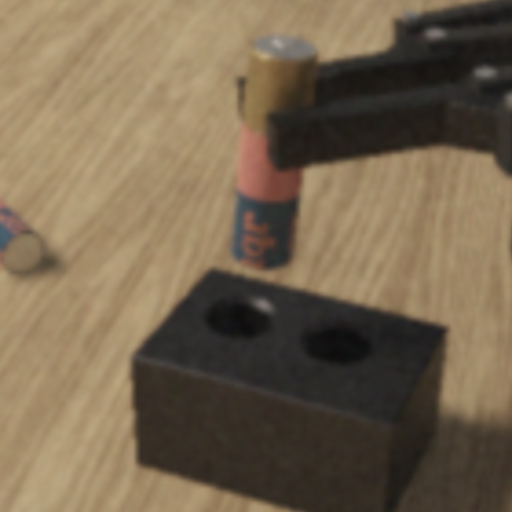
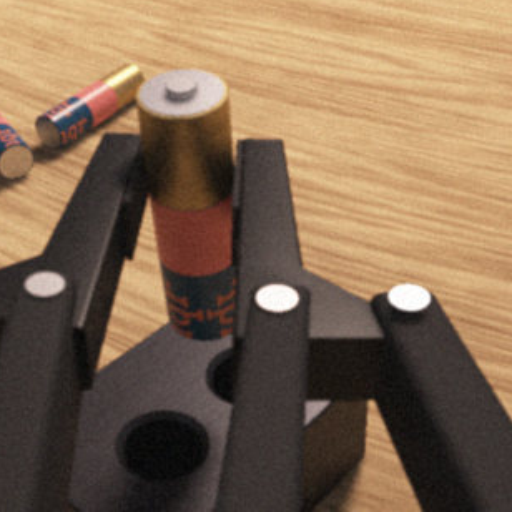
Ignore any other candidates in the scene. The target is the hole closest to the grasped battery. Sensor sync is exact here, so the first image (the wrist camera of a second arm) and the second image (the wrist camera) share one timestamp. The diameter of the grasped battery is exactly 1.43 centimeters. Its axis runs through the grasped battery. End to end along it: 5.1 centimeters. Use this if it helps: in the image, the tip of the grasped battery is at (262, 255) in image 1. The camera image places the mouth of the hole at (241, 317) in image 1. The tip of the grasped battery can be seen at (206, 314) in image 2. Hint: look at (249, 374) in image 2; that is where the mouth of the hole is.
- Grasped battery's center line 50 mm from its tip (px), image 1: (284, 46)
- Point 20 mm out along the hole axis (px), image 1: (241, 244)
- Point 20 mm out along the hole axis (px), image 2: (243, 305)
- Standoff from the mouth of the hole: 21 mm
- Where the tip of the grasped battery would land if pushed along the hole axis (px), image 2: (214, 385)
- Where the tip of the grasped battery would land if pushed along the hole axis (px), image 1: (261, 330)

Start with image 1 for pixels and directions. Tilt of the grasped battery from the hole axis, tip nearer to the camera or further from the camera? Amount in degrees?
Nearer, 1°

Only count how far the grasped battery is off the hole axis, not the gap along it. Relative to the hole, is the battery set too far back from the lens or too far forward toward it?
Too far forward toward the lens, 6 mm.

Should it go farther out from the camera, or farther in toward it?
Farther out from the camera, 6 mm.

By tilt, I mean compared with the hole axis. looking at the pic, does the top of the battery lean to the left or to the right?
right

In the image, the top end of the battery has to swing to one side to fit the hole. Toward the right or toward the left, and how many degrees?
Toward the left, 4°
